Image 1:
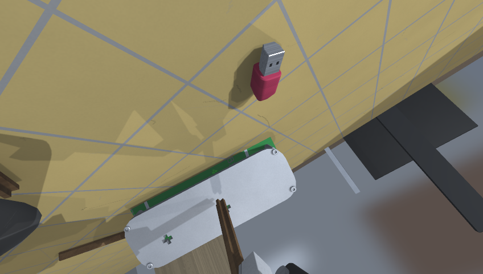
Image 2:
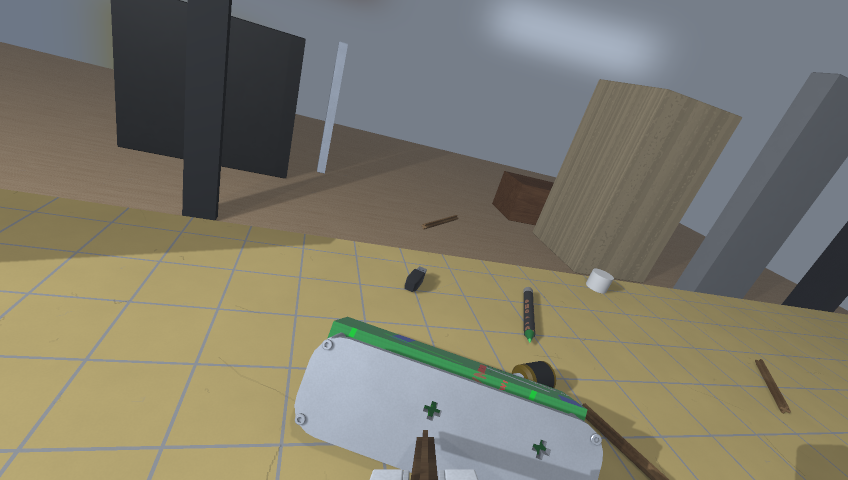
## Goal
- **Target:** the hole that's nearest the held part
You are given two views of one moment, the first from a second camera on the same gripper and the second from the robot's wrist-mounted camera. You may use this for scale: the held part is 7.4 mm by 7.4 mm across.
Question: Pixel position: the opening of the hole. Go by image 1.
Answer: (225,208)
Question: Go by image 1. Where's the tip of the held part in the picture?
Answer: (220,202)
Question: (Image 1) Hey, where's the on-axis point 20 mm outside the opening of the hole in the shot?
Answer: (226,220)
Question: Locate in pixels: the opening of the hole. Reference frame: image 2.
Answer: (432,410)
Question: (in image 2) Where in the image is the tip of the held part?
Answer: (425,439)
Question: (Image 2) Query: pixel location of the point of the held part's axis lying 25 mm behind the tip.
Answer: (425,452)
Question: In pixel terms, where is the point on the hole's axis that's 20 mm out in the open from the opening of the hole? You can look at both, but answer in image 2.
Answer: (433,426)
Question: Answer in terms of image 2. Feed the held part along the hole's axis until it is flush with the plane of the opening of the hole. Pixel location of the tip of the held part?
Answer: (425,432)
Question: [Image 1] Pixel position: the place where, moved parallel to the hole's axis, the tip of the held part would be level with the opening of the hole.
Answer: (220,198)
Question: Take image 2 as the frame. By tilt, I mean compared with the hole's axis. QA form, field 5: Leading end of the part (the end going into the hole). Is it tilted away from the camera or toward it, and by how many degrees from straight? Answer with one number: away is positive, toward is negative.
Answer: 10°
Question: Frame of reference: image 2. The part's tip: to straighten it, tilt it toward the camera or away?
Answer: Toward, by 10°.
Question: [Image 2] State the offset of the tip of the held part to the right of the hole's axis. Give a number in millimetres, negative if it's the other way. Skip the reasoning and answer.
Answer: -3.4
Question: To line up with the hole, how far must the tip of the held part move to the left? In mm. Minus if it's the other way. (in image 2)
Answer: -3.4
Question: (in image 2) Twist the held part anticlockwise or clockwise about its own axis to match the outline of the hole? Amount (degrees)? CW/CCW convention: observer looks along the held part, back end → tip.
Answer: 19° clockwise
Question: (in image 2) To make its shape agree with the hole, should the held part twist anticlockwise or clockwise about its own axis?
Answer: clockwise
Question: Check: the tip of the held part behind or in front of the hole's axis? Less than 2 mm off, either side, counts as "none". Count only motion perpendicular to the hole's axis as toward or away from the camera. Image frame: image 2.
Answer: behind
